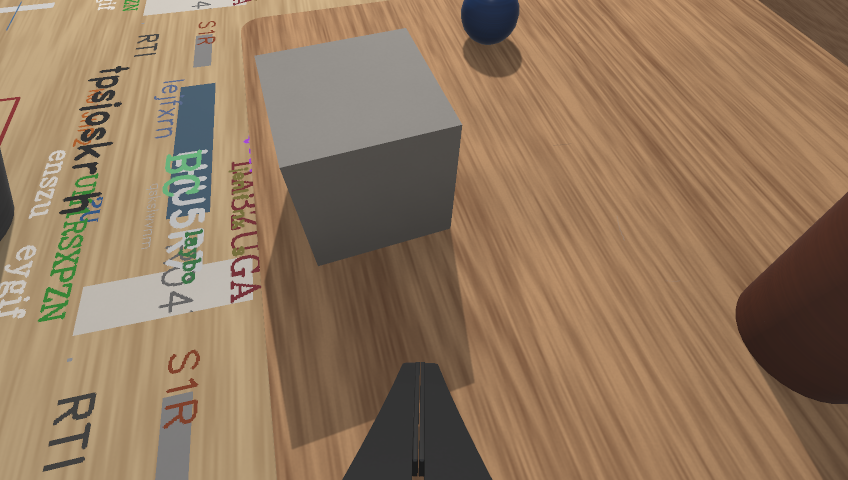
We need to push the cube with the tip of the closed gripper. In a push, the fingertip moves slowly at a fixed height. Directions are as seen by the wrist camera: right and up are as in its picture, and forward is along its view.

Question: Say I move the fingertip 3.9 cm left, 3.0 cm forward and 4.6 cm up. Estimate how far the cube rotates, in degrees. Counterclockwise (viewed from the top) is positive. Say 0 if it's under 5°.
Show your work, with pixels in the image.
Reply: The push goes from (420, 368) to (313, 216).
In the image, it goes mostly up.
The center of mass is at (361, 149). Projected to the push's height, it's at (364, 175).
The push's line passes left of the center of mass.
Pushing up, left of the center of mass, turns it clockwise.
Answer: -19

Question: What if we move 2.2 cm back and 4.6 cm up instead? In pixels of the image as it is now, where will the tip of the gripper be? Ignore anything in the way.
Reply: (419, 207)
